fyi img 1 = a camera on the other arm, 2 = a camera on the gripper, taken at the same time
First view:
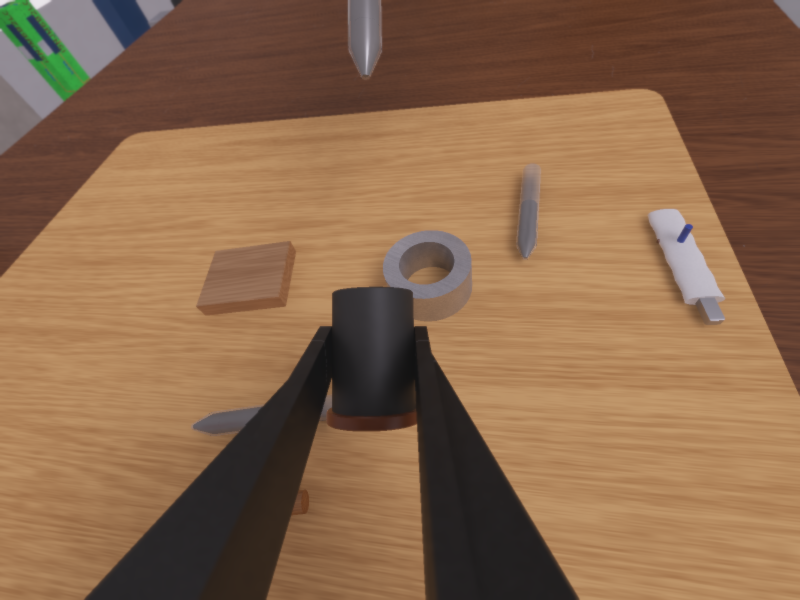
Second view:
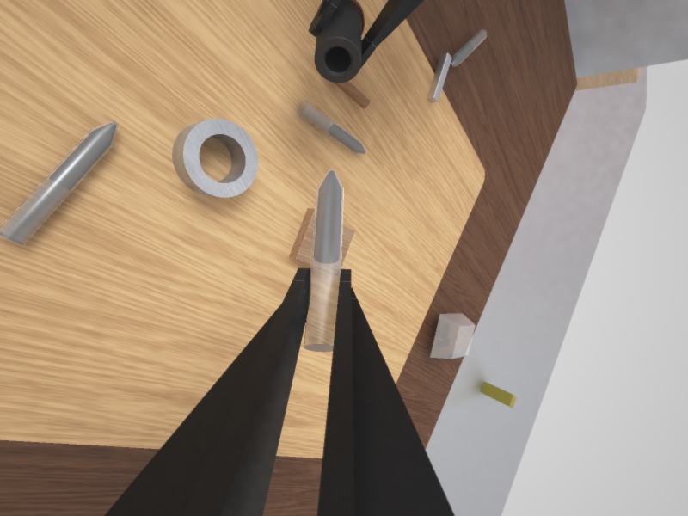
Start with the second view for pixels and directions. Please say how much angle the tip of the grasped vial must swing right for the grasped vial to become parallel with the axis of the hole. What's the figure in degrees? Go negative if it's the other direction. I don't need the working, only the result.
0
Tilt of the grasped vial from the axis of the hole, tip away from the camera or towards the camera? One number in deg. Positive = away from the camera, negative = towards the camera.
0
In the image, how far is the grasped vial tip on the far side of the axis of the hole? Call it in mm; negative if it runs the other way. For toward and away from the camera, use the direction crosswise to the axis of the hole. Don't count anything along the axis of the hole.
2.4
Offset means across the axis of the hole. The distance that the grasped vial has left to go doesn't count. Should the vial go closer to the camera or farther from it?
Closer
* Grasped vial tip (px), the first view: (365, 77)
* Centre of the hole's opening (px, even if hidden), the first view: (372, 292)
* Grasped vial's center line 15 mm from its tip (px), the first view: (365, 32)
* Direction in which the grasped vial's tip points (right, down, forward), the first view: [0.02, 0.99, -0.11]
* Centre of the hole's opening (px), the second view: (337, 61)
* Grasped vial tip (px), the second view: (331, 170)
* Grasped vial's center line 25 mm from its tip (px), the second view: (328, 223)
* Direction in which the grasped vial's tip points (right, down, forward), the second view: [0.02, -0.88, 0.47]
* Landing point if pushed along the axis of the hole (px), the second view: (337, 66)
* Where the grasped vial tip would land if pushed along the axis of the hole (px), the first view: (367, 293)
